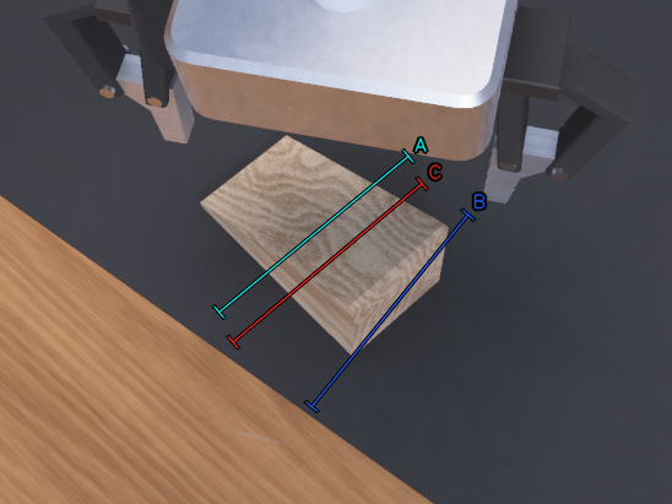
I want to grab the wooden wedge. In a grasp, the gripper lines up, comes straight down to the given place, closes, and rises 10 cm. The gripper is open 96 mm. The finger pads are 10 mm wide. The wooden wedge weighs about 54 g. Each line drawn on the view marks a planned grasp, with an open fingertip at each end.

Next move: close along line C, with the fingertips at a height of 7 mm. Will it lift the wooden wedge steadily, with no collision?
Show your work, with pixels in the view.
Open fingertips: (233, 342) and (421, 183)
Way in: clear.
The fingers overlap it by 24 mm from their tips.
Width at the pads: 44 mm
Once gripped, the pads press on it head-on.
Weight: about 54 g
Center of mass: (340, 246), 1 mm horizontally from the middle of where it's gripped
The pads can hold that.
Answer: Yes
